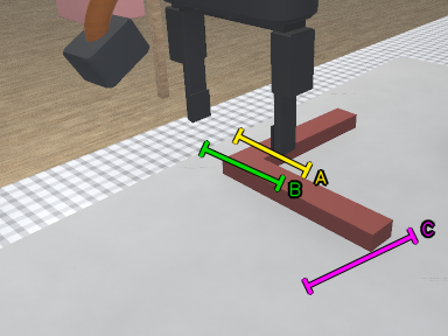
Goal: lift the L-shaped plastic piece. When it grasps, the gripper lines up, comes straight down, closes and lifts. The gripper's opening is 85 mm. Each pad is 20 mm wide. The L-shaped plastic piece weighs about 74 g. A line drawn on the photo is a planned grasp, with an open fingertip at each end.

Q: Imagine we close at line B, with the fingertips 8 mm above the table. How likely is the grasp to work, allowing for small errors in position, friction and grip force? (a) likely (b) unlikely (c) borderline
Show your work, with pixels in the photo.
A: Open fingertips: (204, 149) and (280, 183)
Way in: a finger hits the L-shaped plastic piece at (288, 172).
Answer: b
